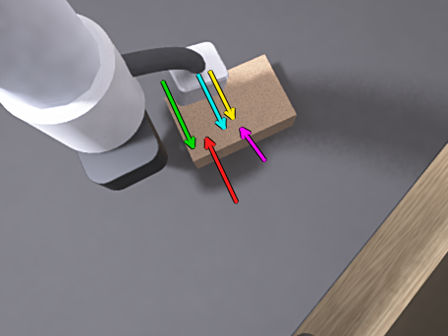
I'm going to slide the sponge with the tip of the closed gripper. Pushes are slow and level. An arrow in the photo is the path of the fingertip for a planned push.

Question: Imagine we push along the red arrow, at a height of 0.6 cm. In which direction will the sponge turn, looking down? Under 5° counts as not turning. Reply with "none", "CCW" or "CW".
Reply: CW
